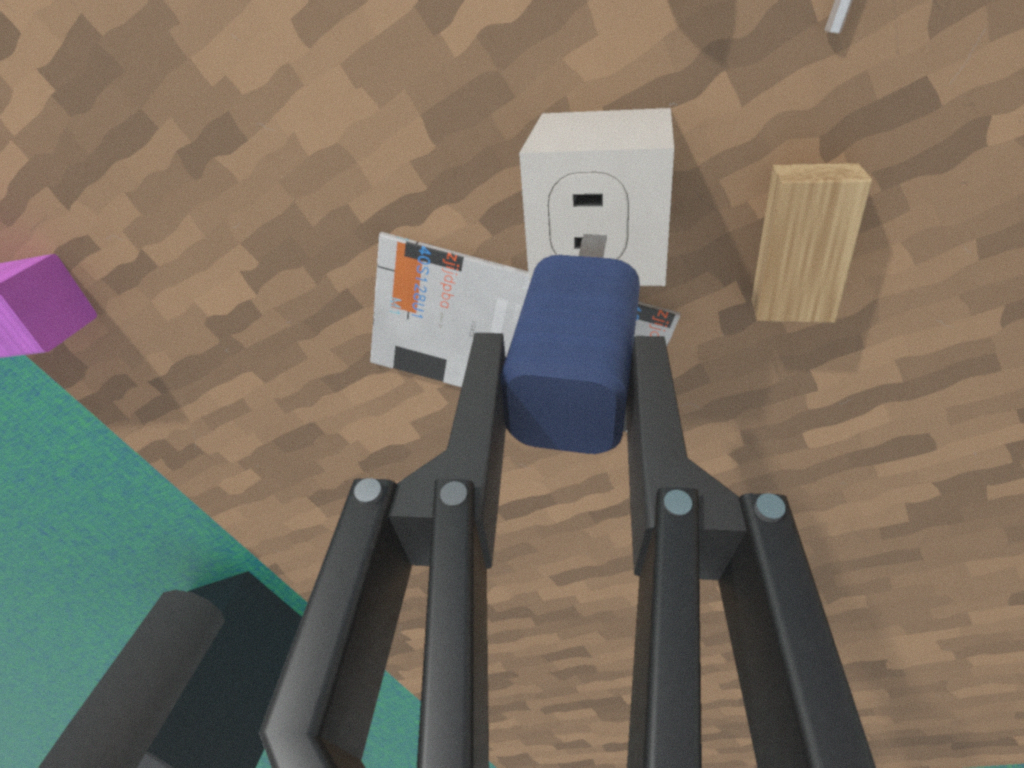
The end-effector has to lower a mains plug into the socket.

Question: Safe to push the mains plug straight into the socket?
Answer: No. Tilt the mains plug's back end 10° to the near side, pivoting on its tip. Twist it 3° counterclockwise, as seen from its back end. Shift the mains plug 0.004 m left and 0.005 m to the near side. Then guide it straight in.

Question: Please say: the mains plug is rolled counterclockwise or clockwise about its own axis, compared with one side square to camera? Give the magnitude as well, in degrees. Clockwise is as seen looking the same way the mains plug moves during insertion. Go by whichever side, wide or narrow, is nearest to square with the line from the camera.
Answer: 8° counterclockwise
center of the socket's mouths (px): (588, 221)
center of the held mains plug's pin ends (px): (594, 256)
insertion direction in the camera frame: [0.17, -0.59, 0.79]

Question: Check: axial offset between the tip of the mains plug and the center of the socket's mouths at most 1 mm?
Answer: no
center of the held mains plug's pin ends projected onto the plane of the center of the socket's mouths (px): (597, 239)
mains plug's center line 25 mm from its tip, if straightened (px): (586, 299)
